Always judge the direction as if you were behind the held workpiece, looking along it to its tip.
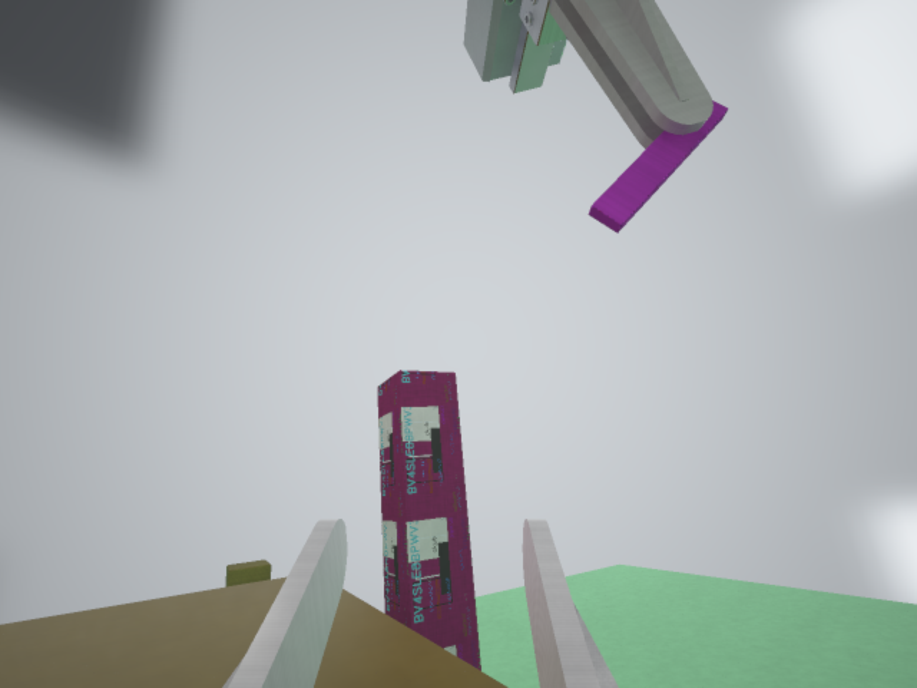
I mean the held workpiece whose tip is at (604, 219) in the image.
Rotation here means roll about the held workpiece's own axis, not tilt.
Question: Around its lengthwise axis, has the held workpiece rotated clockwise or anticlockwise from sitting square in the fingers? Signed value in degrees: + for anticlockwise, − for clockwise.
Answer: -8
